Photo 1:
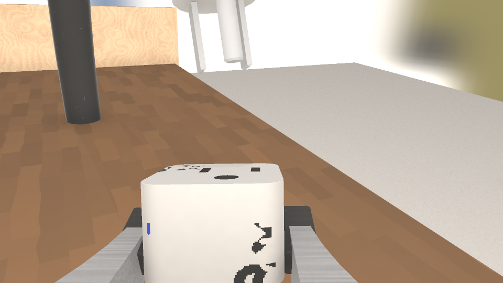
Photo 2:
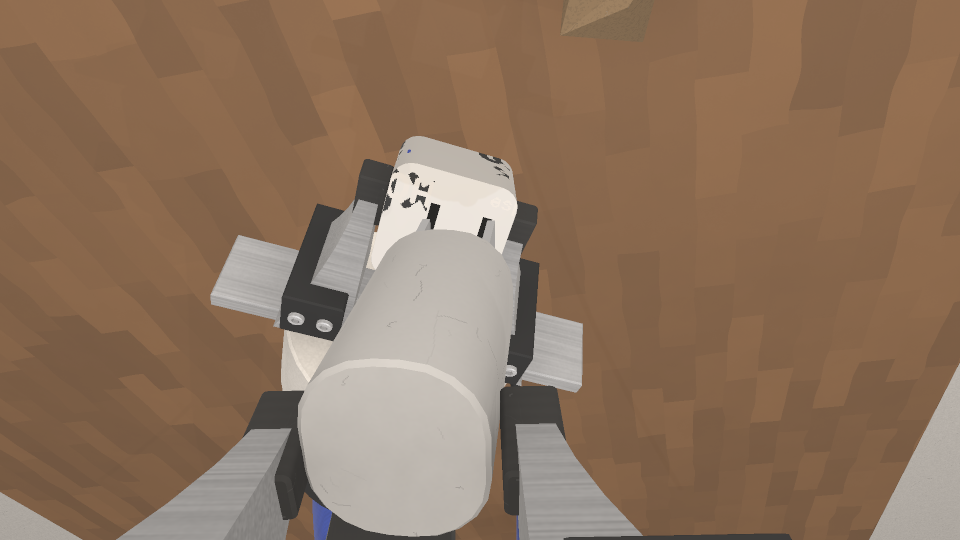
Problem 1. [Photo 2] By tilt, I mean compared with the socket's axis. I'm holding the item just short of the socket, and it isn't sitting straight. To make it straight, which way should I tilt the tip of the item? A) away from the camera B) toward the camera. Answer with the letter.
B

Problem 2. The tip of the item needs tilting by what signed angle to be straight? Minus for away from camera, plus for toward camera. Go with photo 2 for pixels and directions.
+2°

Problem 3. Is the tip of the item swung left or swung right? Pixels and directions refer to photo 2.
It's swung right.

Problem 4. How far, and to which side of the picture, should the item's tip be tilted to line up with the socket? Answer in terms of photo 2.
7° to the left

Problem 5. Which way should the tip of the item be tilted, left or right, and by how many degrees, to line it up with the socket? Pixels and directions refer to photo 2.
Left, 7 degrees

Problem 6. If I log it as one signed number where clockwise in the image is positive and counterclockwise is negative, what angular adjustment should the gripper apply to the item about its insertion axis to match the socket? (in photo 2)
18°

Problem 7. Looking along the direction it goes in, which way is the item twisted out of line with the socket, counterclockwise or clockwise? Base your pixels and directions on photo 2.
It's twisted 18° counterclockwise out of line.

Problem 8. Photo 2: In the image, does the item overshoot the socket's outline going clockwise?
No.

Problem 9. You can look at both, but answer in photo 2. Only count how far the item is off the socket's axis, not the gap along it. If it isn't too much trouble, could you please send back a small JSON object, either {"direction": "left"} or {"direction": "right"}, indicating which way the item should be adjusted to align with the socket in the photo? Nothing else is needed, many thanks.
{"direction": "left"}

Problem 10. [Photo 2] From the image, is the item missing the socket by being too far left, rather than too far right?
No

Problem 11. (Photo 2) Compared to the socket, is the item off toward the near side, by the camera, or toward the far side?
Toward the near side, 9.5 mm.

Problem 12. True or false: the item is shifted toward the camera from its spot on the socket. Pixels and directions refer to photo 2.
True

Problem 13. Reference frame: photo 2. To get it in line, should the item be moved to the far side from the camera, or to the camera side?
To the far side from the camera, 9.5 mm.
